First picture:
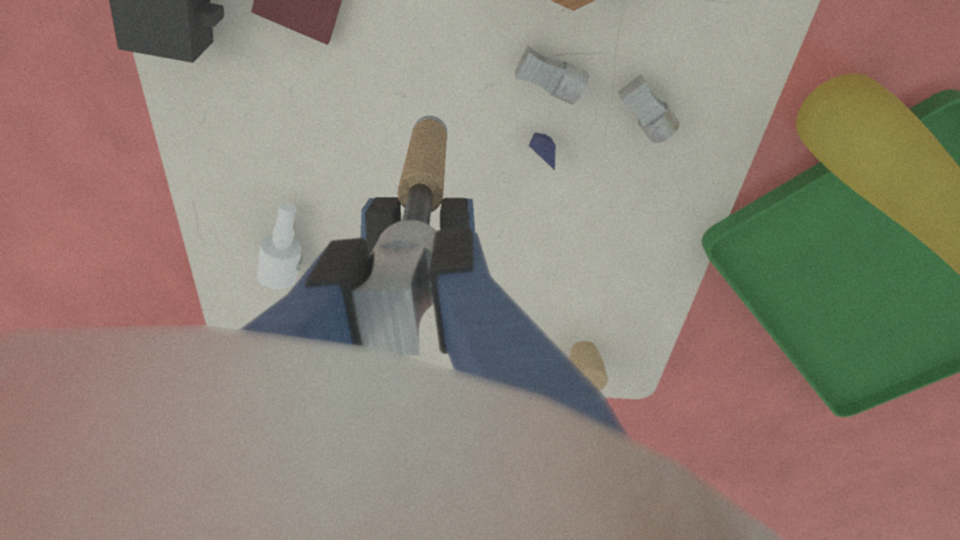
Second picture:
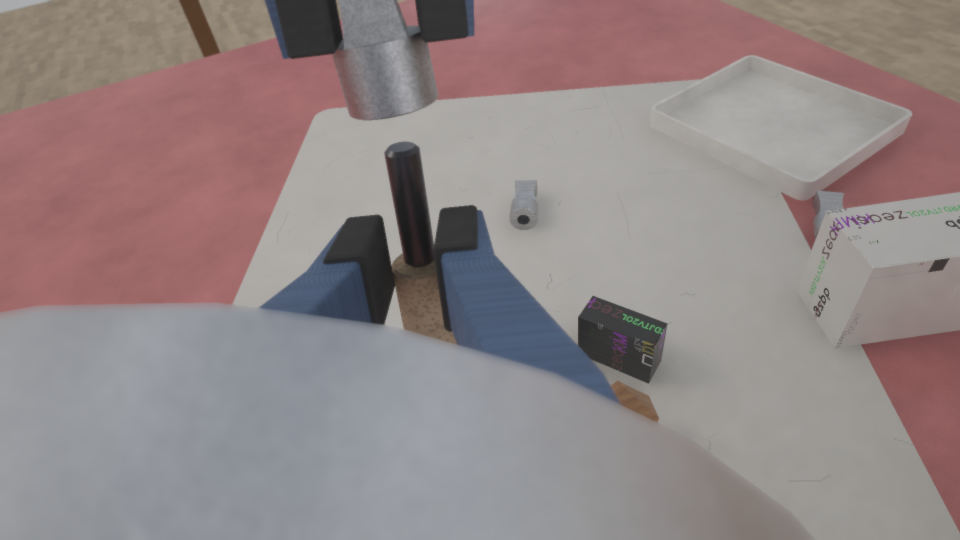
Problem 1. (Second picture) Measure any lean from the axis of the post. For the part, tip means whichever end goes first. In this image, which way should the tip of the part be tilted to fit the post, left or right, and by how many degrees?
Left, 4 degrees

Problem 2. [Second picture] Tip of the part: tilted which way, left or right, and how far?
4° to the right

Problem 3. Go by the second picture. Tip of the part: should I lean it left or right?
Left.

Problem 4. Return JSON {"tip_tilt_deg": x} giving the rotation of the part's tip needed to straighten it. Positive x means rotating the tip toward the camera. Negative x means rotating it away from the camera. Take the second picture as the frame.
{"tip_tilt_deg": -3}

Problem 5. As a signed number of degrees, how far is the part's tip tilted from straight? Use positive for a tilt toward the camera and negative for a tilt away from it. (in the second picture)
+3°

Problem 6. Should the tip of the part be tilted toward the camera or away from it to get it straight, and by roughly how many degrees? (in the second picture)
Away from the camera, 3°

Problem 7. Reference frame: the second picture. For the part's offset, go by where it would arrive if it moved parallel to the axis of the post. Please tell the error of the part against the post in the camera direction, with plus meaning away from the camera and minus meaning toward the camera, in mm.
-1.4 mm
